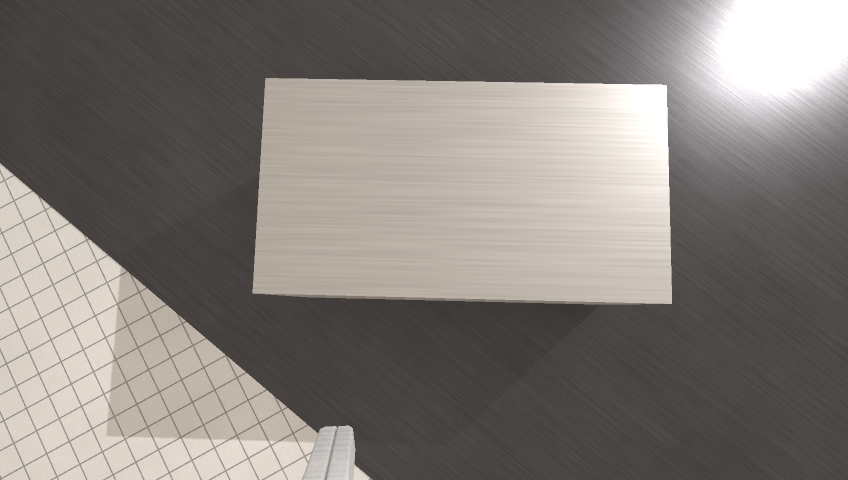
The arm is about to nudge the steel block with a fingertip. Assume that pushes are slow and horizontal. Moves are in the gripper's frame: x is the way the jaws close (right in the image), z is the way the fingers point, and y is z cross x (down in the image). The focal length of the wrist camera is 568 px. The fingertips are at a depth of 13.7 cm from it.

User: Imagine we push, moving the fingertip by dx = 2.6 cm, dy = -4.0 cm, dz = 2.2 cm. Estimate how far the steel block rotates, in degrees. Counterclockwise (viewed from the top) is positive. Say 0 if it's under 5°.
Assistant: 0

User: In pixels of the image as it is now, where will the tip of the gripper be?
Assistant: (436, 244)

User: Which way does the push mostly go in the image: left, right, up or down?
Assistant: up

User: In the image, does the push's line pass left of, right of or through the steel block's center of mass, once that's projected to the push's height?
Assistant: Through it

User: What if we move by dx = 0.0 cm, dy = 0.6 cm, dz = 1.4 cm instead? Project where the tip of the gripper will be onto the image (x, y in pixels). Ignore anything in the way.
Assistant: (347, 415)

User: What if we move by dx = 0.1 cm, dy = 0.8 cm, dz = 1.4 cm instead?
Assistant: (350, 423)

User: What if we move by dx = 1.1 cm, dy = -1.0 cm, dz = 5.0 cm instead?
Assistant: (391, 298)

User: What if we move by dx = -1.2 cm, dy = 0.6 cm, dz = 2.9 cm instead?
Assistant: (312, 383)

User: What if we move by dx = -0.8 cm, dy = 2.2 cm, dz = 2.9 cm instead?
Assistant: (331, 427)
